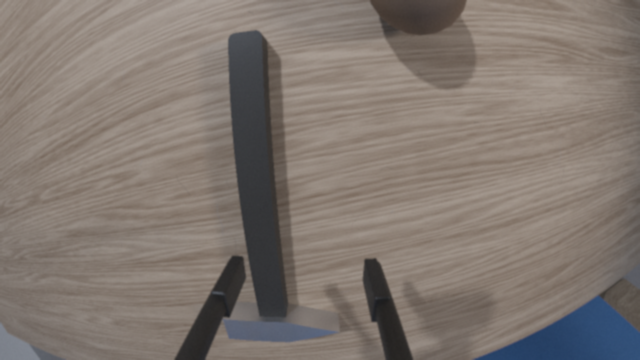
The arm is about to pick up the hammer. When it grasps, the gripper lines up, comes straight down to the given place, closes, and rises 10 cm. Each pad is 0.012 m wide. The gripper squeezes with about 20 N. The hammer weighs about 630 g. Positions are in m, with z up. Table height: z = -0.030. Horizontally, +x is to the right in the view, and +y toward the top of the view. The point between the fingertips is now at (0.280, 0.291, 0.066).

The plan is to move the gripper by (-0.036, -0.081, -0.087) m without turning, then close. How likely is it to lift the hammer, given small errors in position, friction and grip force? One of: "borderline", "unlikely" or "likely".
likely

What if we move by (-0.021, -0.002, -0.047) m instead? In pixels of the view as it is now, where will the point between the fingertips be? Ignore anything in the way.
(276, 234)

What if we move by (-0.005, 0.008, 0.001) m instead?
(293, 257)

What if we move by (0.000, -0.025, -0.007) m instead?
(305, 298)

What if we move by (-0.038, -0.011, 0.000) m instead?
(234, 283)

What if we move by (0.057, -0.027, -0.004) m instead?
(401, 301)

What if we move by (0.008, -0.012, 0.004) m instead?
(318, 292)

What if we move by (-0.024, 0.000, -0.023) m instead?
(265, 248)

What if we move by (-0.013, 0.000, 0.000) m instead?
(278, 269)
